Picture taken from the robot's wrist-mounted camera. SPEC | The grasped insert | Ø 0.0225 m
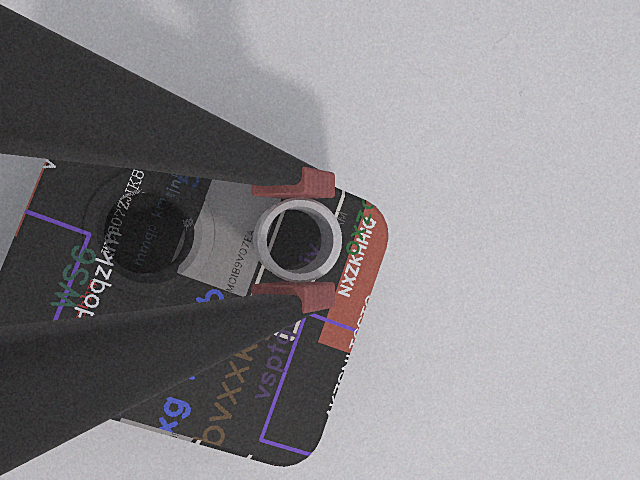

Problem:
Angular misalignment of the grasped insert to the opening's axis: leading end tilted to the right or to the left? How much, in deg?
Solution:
right, 10°
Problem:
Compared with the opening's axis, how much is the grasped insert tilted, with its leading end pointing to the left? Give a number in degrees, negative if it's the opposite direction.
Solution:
-10
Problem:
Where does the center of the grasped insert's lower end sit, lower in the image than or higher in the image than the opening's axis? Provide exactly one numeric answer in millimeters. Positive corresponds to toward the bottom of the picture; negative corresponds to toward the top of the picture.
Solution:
2.0
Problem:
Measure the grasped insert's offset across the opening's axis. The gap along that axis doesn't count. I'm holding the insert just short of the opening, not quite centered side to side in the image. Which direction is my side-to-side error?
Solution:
Rightward.
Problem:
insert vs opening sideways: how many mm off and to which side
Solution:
39.9 mm, right
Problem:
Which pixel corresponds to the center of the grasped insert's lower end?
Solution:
x=291, y=239
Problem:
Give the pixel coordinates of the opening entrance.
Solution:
x=150, y=232
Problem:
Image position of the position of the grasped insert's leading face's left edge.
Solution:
x=253, y=239
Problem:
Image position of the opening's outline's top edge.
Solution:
x=150, y=187
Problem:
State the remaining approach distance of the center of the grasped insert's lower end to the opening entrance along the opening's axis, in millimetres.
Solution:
Unclear when looking along the axis: about 0 to 8 mm. A look from the side would settle it.
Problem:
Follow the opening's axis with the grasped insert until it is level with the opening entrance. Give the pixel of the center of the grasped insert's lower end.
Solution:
x=289, y=239
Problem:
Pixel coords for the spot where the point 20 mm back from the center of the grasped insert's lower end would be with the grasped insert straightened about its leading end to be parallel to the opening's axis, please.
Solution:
x=312, y=239
